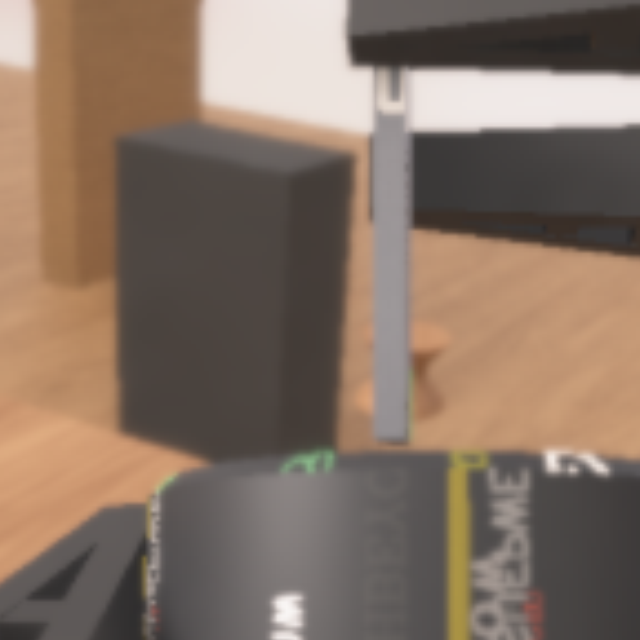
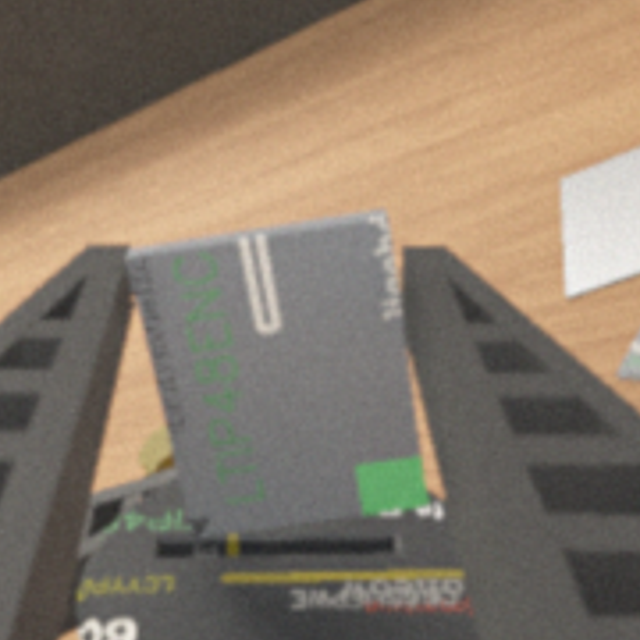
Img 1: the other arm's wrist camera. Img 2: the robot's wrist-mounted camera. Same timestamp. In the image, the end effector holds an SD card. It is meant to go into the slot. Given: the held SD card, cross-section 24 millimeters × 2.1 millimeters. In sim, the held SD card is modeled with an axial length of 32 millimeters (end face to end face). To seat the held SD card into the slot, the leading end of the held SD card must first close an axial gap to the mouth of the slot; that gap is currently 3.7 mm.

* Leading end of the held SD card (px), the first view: [394, 443]
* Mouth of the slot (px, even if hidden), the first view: [387, 486]
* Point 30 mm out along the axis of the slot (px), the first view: [389, 100]
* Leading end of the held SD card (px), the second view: [309, 517]
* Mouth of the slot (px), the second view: [277, 544]
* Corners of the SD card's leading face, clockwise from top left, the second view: [194, 526], [426, 494], [429, 507], [193, 539]
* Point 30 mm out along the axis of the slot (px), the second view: [270, 283]
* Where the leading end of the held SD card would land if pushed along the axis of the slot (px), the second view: [310, 546]
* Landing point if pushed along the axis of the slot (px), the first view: [394, 491]

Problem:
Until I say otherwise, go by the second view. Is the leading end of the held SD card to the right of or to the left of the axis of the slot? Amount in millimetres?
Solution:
Right, 3.3 mm

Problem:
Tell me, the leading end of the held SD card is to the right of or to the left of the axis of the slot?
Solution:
Right

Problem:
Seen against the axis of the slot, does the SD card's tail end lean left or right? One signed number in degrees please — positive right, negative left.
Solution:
-8.1

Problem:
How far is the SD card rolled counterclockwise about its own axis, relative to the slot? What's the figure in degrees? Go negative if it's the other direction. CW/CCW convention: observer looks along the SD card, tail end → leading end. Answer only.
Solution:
0.0

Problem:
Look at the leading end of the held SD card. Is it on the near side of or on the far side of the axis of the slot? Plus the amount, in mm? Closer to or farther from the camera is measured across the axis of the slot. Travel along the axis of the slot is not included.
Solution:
Near side, 0.4 mm

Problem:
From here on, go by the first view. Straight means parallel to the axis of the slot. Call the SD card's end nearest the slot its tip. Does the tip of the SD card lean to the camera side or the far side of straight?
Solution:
It leans to the far side, by 8.1°.
